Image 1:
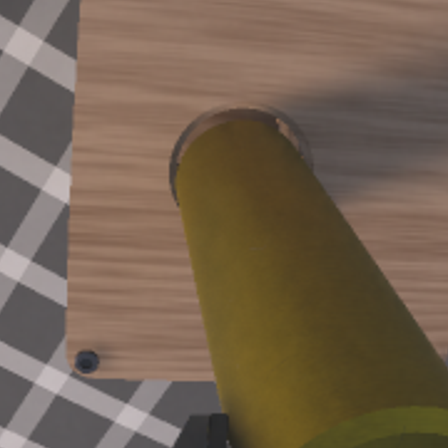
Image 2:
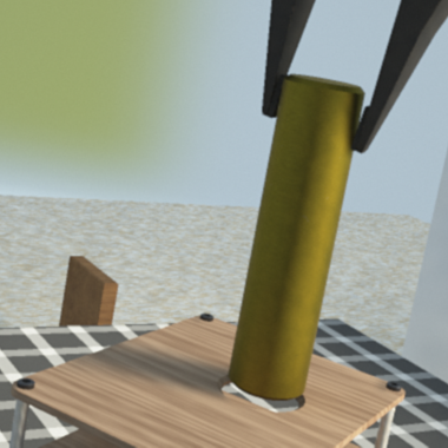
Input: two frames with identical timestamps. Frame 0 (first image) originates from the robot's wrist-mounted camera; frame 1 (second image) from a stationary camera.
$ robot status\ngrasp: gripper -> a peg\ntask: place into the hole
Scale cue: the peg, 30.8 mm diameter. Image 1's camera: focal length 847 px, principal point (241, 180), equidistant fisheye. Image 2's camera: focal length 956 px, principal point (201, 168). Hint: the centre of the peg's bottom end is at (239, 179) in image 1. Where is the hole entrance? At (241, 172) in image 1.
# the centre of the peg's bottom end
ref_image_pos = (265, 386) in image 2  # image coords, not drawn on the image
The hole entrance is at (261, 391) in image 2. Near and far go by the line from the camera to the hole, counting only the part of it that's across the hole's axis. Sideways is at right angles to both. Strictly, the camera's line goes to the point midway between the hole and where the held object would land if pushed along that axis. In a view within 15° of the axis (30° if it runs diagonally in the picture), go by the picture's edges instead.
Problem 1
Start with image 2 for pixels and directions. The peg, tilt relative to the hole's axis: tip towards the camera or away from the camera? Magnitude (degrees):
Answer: away, 0.2°

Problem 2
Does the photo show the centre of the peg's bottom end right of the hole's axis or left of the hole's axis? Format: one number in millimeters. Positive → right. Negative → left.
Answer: 1.2

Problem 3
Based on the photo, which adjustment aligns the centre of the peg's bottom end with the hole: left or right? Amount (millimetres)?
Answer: left, 1.2 mm
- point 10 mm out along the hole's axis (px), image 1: (247, 185)
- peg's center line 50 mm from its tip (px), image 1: (276, 265)
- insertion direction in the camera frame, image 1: [-0.14, -0.32, 0.94]
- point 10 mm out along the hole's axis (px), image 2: (265, 368)
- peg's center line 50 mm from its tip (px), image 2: (289, 265)
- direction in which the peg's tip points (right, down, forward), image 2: [-0.17, 0.97, 0.17]
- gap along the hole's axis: 2.4 mm
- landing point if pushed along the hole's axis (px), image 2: (264, 391)
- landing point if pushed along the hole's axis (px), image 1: (238, 176)
